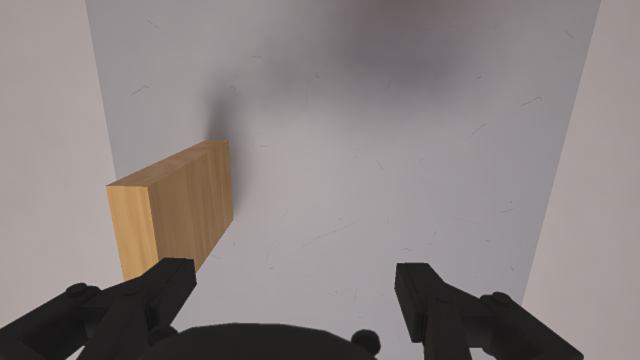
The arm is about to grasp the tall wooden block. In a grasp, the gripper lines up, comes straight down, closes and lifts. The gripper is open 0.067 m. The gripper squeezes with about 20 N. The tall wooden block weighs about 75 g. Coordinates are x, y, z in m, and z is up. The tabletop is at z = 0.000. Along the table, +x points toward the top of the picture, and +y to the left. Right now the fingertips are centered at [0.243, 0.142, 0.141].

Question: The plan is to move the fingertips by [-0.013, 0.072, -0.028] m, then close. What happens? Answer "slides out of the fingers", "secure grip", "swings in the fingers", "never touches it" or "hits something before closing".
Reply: never touches it

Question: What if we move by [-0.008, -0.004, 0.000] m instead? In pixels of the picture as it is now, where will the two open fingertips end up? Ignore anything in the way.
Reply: [209, 292] and [404, 296]

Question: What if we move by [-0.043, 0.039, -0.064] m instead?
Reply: [183, 272] and [298, 274]
